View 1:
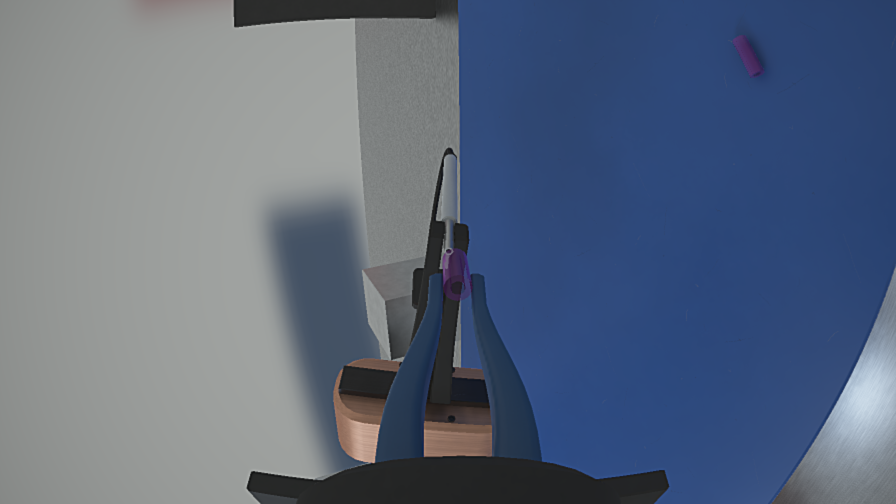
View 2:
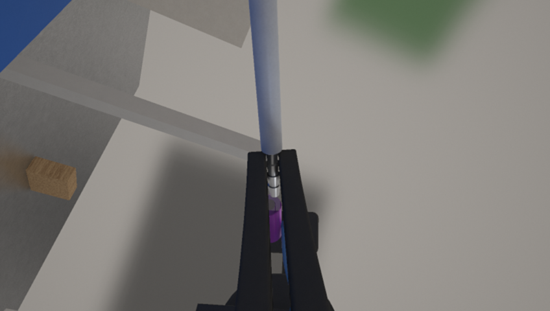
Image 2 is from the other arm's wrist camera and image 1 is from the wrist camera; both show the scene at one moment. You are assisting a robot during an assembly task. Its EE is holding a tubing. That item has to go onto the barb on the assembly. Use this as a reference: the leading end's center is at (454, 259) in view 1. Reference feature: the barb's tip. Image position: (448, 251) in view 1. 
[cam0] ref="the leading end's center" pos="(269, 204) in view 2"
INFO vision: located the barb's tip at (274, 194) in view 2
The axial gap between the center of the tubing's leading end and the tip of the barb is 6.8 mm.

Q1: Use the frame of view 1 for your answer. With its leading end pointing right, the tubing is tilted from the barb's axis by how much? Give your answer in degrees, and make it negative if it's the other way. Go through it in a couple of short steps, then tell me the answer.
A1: Leading end at (454, 259)
20 mm back along its center line: (457, 280)
If it were straight, that would be at (454, 289)
The difference has a component of 2.0 px right
At about 2.56 px/mm, that's 2.0 / 2.56 = 0.8 mm
Its tail end leans asin(0.8 / 20) = 2° that way, so its leading end points left
Answer: -2
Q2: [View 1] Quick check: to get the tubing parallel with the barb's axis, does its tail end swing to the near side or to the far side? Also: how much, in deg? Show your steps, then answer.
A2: If it were straight, the tubing would be seen about 36° from end-on
It's seen about 23° from end-on
Its tail end leans 36 - 23 = 13° to the near side, so its leading end points to the far side
Answer: Far side, 13°
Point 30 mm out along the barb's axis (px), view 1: (448, 296)
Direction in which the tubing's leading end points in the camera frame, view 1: [-0.04, -0.39, 0.92]
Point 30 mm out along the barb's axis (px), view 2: (277, 239)
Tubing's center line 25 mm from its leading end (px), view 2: (270, 230)
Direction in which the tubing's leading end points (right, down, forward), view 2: [-0.02, -0.63, -0.78]
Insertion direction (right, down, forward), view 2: [-0.04, -0.79, -0.61]
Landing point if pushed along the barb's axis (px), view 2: (268, 193)
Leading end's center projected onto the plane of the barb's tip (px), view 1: (454, 250)
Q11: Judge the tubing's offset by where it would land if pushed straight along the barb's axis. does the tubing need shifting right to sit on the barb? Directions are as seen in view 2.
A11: yes
